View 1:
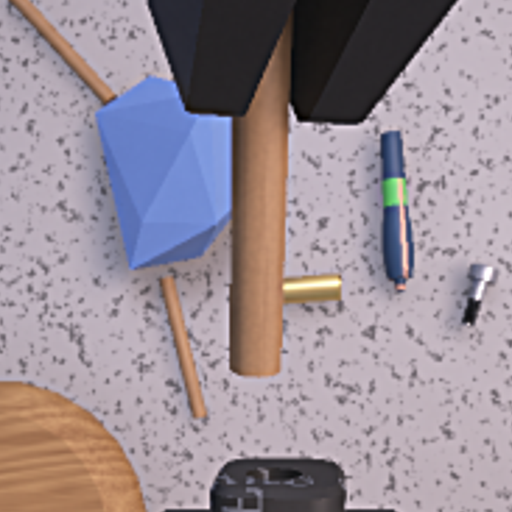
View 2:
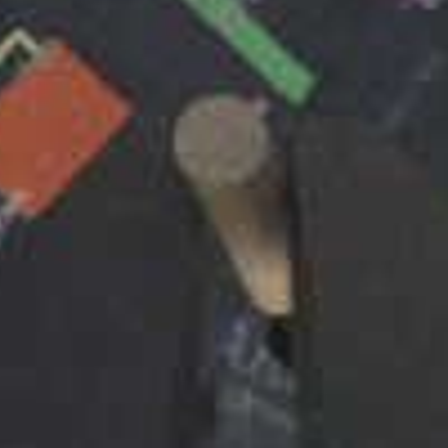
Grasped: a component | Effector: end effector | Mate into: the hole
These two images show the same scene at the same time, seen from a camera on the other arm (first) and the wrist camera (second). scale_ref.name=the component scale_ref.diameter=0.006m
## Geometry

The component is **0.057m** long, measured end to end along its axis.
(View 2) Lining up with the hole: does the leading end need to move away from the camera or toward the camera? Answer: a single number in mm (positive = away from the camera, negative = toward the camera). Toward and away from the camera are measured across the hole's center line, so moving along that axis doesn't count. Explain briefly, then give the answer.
View 2: leading end at (279, 283), hole at (296, 337)
View 1: leading end at (255, 368), hole at (273, 473)
Let g be the gap along the axis, d the offset away from view 2's camera, and s the offset to the right in view 2
s ≈ -2.1 mm
In view 2 it looks 5.1 mm out along the axis: 0.36 g + 0.93 d + 0.02 s = 5.1
In view 1 it looks 12.3 mm out along the axis: 0.98 g + 0.2 d + 0.08 s = 12.3
Solving: g = 12.6 mm, d = 0.7 mm
=> -0.7
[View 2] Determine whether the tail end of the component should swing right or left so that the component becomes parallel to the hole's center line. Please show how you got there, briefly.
Leading end at (279, 283)
50 mm back along its center line: (230, 164)
If it were straight, that would be at (288, 6)
The difference has a component of 48.4 px left
At about 14.36 px/mm, that's 48.4 / 14.36 = 3.4 mm
Its tail end leans asin(3.4 / 50) = 4° that way, so its leading end points right
=> Right
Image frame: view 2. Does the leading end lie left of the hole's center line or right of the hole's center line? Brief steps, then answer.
Leading end at (279, 283), hole at (296, 337)
Gap along the axis ≈ 12.6 mm
Pushed straight in, it lands at (277, 330)
Its miss has a component of 19.6 px left
Scale that way ≈ 9.47 px/mm
Offset = 19.6 / 9.47 = 2.1 mm
=> Left
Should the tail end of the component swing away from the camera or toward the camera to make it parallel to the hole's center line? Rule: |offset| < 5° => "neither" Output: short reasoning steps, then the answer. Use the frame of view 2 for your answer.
If it were straight, the component would be seen about 23° from end-on
It's seen about 10° from end-on
Its tail end leans 23 - 10 = 13° toward the camera, so its leading end points away from the camera
=> Away
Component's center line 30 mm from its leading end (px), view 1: (260, 91)
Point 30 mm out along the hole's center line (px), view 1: (274, 213)
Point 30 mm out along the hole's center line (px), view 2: (304, 215)
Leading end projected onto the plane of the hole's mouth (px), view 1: (255, 474)
